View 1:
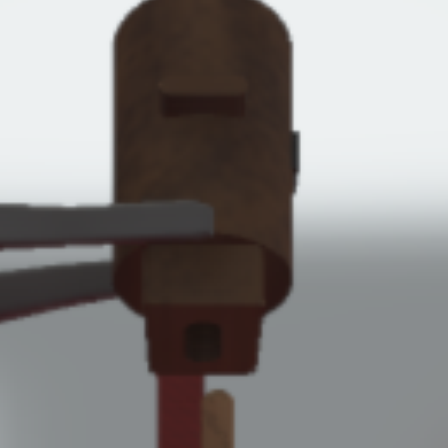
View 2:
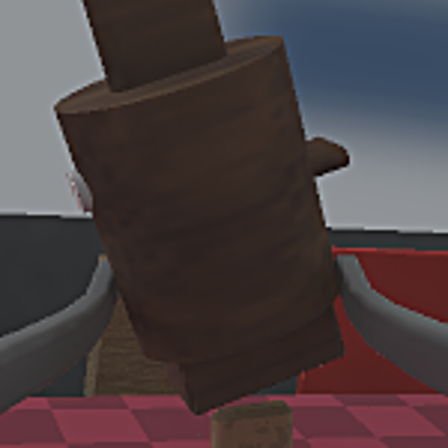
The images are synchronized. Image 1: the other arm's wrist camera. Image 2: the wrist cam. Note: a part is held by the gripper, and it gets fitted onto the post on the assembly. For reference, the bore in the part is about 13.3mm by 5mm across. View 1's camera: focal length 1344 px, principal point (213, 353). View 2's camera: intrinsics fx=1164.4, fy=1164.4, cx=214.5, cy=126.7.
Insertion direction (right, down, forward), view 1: [0.00, 0.99, -0.13]
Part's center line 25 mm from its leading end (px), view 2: (208, 206)
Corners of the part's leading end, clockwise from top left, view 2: (166, 378), (308, 321), (348, 355), (195, 418)
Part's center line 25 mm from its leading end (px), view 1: (202, 175)
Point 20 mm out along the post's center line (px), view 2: (250, 274)

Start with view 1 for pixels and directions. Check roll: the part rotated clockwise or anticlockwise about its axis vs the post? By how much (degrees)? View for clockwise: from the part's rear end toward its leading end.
Anticlockwise, 1.2 degrees
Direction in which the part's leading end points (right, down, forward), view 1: [0.01, 0.92, -0.38]
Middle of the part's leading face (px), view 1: (203, 342)

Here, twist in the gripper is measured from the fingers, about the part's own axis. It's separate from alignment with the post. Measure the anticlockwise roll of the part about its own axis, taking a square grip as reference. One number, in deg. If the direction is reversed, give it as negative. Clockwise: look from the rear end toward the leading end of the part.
+18.0

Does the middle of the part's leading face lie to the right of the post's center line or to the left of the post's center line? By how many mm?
Left, 1.9 mm

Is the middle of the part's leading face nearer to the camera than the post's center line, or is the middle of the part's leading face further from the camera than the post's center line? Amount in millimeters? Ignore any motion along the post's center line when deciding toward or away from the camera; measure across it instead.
0.0 mm
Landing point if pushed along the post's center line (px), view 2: (255, 411)
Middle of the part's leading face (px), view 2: (255, 367)
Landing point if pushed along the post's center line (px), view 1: (203, 393)
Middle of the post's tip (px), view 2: (251, 406)
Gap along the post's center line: 6.7 mm
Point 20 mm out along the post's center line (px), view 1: (216, 242)

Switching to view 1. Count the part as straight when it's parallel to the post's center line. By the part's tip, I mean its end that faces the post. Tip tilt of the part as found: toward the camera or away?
As found, the tip is tilted 15.2° toward the camera.

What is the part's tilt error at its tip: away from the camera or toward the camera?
The tip is off by 15.2° toward the camera.
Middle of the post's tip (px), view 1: (217, 393)

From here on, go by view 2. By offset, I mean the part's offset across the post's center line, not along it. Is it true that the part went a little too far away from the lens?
No

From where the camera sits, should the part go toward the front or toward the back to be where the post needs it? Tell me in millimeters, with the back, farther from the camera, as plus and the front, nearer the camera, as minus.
+1.8 mm
